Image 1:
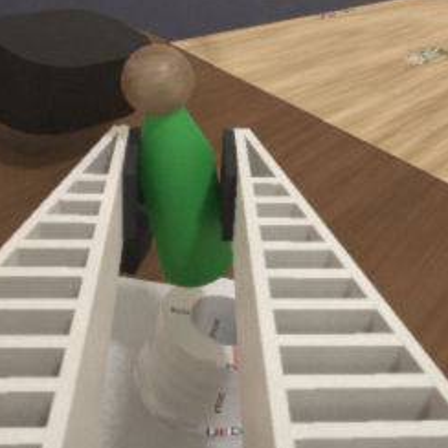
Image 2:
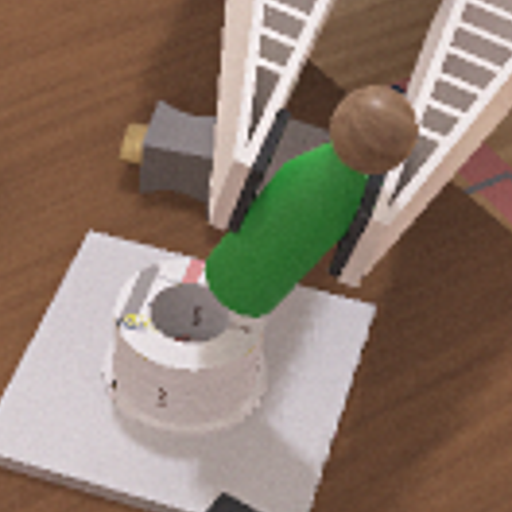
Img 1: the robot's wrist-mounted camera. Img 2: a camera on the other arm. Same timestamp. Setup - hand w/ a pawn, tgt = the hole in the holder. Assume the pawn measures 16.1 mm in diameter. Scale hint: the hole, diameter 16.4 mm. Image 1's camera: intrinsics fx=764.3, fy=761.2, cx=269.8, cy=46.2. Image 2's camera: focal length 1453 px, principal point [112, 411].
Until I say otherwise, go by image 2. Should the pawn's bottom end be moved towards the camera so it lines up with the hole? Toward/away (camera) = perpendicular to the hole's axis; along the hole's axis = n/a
no
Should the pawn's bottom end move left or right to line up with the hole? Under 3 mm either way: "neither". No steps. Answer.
left
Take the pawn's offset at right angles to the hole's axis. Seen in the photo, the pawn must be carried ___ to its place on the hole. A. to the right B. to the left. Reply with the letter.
B
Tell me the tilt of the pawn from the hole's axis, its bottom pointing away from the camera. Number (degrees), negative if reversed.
5
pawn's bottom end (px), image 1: [198, 264]
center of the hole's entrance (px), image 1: [225, 319]
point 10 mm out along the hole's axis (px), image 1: [236, 284]
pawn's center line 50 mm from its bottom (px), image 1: [153, 63]
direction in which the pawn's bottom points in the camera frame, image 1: [0.14, 0.91, 0.39]
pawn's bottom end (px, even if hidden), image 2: [240, 282]
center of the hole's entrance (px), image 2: [190, 312]
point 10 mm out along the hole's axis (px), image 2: [193, 277]
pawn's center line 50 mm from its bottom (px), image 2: [386, 115]
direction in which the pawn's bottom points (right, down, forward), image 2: [-0.41, 0.48, 0.78]
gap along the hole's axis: 13 mm
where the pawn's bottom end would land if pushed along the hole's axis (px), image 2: [235, 328]
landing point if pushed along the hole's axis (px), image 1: [184, 310]
